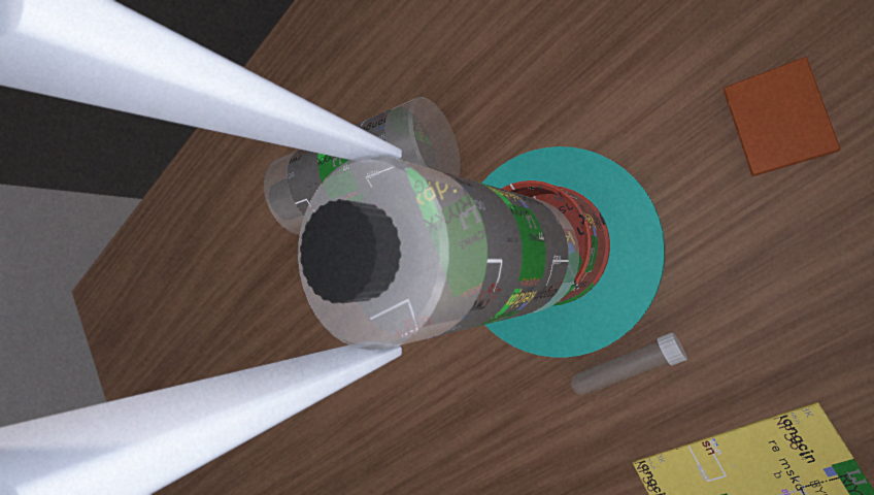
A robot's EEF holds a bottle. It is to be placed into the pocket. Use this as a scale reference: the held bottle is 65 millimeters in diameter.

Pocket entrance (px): [525, 243]
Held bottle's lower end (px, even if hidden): [523, 255]
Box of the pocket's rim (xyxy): [473, 186, 584, 301]
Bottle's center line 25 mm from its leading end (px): [504, 254]
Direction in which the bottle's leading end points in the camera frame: [0.54, 0.02, 0.84]
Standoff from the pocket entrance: 3.0 mm
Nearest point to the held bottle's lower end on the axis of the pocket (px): [523, 243]
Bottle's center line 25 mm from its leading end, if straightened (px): [506, 254]
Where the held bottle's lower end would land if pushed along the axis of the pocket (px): [525, 255]
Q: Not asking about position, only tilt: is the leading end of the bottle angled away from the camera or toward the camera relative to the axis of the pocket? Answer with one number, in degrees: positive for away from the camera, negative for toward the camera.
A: -2
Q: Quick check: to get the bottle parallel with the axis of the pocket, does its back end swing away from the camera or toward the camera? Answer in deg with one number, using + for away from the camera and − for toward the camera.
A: -2
